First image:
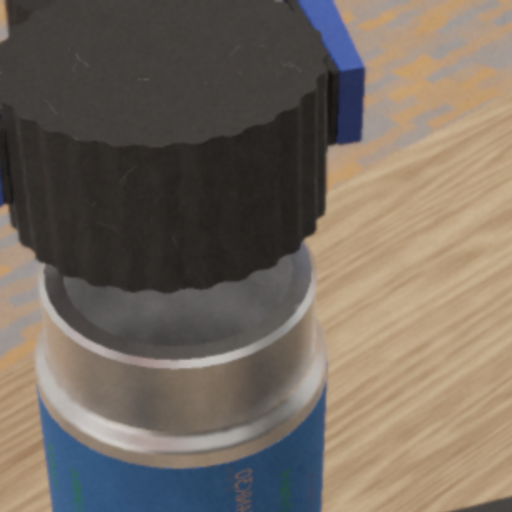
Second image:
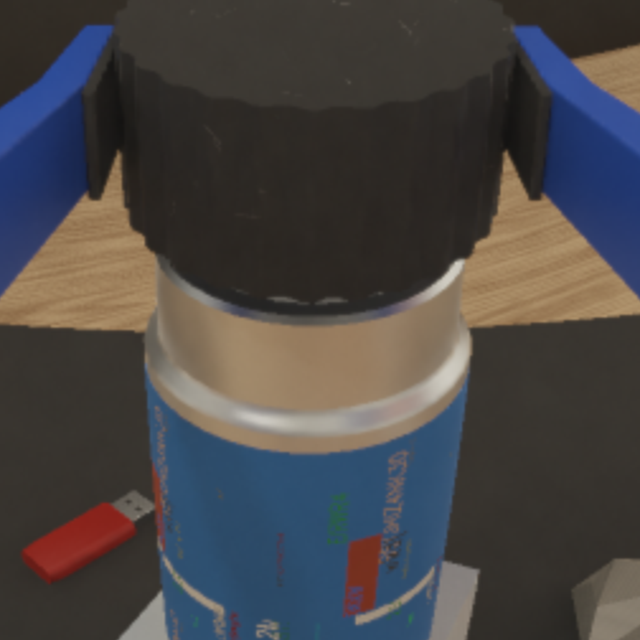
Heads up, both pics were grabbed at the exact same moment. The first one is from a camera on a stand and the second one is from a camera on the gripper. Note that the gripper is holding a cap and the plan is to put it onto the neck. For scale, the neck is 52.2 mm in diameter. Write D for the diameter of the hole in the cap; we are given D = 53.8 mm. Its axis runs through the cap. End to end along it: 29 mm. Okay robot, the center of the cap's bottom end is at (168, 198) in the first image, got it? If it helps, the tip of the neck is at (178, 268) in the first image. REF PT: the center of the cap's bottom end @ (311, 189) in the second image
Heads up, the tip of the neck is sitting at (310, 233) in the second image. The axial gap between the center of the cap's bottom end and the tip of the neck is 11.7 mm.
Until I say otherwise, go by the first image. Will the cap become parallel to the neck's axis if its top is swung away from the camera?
No
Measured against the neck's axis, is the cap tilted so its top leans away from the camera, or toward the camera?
Away
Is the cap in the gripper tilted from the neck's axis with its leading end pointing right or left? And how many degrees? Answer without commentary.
Right, 1°
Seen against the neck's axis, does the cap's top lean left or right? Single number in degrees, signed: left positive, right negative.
+1
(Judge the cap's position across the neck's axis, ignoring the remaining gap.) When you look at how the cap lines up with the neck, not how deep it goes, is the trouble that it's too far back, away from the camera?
Yes
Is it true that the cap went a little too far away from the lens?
Yes
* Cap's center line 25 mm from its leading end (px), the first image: (160, 78)
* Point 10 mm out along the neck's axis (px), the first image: (176, 226)
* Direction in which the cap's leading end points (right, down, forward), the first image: [0.02, 0.75, 0.67]
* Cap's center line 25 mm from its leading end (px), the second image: (314, 44)
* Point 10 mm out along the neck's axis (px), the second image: (311, 181)
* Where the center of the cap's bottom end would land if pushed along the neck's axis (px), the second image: (309, 252)
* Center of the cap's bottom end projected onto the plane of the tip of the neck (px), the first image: (170, 248)
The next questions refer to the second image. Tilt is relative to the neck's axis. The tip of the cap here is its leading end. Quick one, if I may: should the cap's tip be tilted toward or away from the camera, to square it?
Toward
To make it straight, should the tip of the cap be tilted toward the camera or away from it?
The tip should be tilted 5° toward the camera.
